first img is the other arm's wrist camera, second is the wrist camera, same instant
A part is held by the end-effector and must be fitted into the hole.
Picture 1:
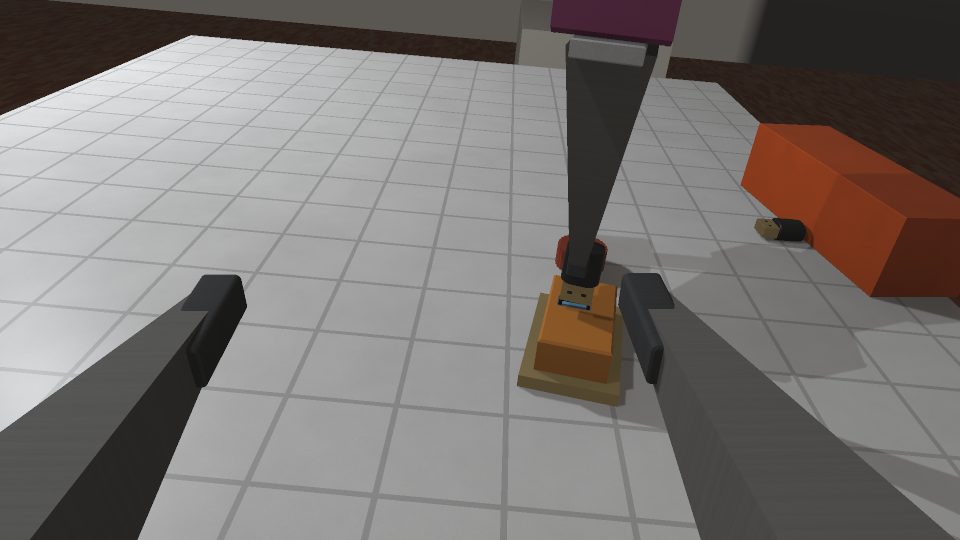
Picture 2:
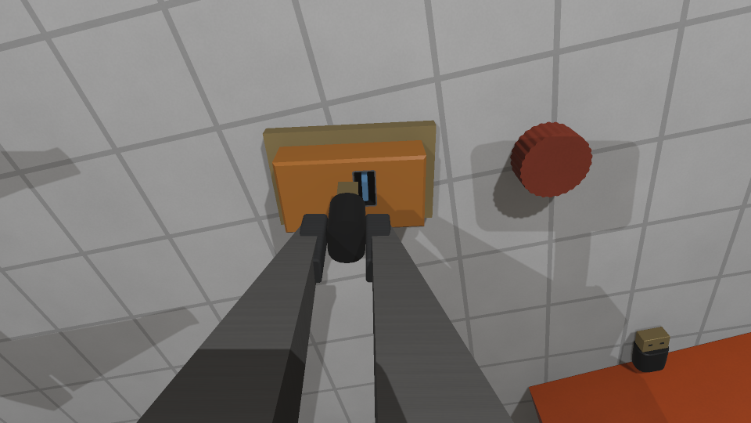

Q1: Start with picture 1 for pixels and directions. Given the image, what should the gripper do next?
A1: Roll the part 3° counterclockwise, as seen from its tail end. Move the part 6 mm away from the camera. Then guide it straight in.
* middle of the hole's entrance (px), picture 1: (574, 302)
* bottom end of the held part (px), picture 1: (575, 298)
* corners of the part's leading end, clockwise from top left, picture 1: (561, 291), (592, 298), (590, 306), (559, 299)
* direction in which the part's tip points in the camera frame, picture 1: [-0.09, 0.86, 0.51]
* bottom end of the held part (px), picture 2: (348, 198)
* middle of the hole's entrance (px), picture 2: (364, 189)
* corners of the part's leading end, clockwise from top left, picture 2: (338, 181), (358, 181), (358, 214), (339, 214)
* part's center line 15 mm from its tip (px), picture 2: (347, 219)
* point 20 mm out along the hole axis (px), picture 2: (365, 215)
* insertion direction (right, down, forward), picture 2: [-0.02, -0.53, 0.85]
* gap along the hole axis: 6 mm
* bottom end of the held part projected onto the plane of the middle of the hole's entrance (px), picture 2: (349, 190)
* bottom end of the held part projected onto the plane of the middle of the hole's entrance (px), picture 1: (573, 310)
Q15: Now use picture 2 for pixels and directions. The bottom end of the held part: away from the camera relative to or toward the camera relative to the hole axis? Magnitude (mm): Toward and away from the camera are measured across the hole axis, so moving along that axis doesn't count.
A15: away, 1 mm
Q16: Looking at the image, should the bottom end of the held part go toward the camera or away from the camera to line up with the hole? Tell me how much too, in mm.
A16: toward, 1 mm
